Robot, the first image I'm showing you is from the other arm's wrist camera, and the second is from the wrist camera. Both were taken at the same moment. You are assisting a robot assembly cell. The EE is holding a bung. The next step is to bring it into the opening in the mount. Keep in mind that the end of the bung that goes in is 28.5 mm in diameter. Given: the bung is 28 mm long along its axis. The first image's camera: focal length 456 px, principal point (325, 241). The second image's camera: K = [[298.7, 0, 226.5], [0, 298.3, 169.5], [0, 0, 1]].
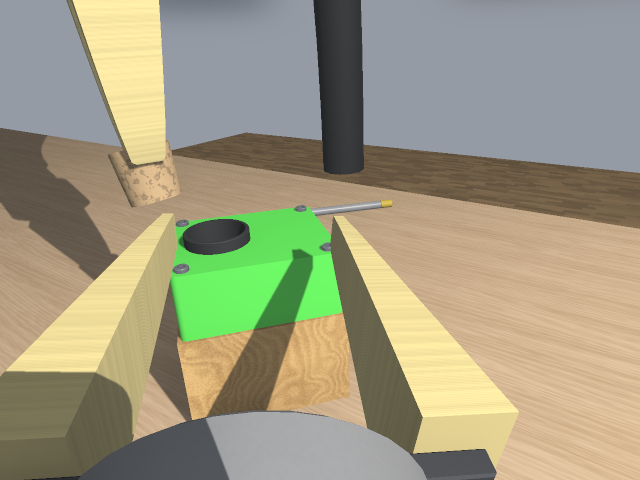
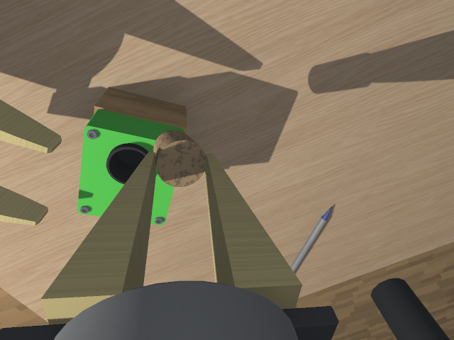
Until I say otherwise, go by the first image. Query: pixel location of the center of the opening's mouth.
(216, 230)
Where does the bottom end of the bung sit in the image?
(156, 199)
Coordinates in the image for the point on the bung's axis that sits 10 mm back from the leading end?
(150, 181)
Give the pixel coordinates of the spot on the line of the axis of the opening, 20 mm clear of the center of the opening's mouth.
(210, 191)
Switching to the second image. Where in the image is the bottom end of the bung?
(173, 148)
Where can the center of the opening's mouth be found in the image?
(129, 167)
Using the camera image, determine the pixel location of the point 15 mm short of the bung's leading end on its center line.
(177, 156)
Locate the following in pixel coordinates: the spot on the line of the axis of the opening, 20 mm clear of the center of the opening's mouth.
(125, 182)
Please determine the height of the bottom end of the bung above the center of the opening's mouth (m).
0.0113
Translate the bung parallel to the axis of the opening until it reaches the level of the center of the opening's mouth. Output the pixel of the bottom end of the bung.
(173, 141)
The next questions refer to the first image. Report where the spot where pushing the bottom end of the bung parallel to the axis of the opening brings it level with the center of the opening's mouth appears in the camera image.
(160, 219)
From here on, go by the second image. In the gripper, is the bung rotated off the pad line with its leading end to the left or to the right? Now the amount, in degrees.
12° left
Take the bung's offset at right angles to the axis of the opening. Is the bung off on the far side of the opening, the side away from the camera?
No
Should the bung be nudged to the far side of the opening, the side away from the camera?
Yes
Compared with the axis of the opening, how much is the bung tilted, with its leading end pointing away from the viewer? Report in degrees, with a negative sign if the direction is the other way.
9
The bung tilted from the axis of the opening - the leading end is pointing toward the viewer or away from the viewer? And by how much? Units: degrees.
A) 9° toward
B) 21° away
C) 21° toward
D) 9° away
D
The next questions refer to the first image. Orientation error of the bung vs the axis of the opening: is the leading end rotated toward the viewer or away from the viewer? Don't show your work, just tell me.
Toward
